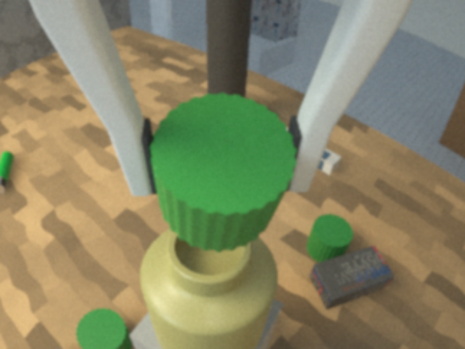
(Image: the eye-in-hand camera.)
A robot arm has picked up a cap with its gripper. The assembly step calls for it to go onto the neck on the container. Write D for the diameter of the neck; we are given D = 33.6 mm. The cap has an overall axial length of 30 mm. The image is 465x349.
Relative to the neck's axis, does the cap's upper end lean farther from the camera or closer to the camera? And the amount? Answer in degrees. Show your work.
If it were straight, the cap would be seen about 44° from end-on
It's seen about 27° from end-on
Its upper end leans 44 - 27 = 17° closer to the camera, so its lower end points farther from the camera
Answer: 17° closer
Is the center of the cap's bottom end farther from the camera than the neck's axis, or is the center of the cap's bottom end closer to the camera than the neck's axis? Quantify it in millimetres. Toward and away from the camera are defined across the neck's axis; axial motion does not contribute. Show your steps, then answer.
Lower end at (217, 196), neck at (209, 245)
Gap along the axis ≈ 24.5 mm
Pushed straight on, it lands at (216, 239)
Its miss has a component of 5.8 px farther from the camera
Scale that way ≈ 2.03 px/mm
Offset = 5.8 / 2.03 = 2.9 mm
Answer: 2.9 mm farther
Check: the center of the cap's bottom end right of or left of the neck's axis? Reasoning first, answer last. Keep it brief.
Lower end at (217, 196), neck at (209, 245)
Gap along the axis ≈ 24.5 mm
Pushed straight on, it lands at (216, 239)
Its miss has a component of 6.5 px right
Scale that way ≈ 2.55 px/mm
Offset = 6.5 / 2.55 = 2.5 mm
Answer: Right
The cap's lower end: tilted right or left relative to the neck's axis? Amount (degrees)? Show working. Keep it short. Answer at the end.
Lower end at (217, 196)
20 mm back along its center line: (222, 165)
If it were straight, that would be at (219, 150)
The difference has a component of 3.0 px right
At about 3.33 px/mm, that's 3.0 / 3.33 = 0.9 mm
Its upper end leans asin(0.9 / 20) = 3° that way, so its lower end points left
Answer: 3° left
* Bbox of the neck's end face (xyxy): [168, 214, 250, 280]
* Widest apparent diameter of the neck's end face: 82 px
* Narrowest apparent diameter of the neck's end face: 66 px
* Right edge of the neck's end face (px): (250, 246)
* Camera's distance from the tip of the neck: 14.2 cm
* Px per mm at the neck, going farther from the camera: 2.1
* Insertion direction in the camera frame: [-0.02, 0.66, 0.75]
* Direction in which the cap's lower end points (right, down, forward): [-0.06, 0.40, 0.91]
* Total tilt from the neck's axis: 18°
